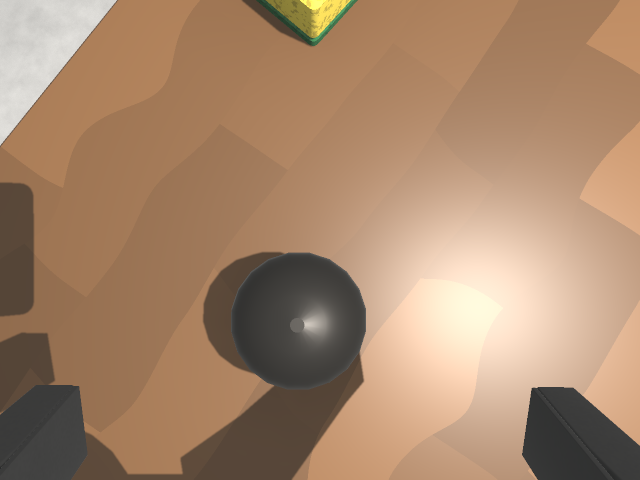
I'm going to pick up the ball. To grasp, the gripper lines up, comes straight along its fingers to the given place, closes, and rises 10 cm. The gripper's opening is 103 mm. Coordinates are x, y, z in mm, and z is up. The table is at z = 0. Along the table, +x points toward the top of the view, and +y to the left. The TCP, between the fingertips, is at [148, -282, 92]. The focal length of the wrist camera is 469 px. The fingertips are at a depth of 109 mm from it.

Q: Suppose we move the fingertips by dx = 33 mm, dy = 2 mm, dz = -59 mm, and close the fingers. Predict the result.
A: It's held firmly, and lifts cleanly.

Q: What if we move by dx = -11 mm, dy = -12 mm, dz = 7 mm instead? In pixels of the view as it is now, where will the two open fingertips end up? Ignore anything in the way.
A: [125, 479] and [597, 479]
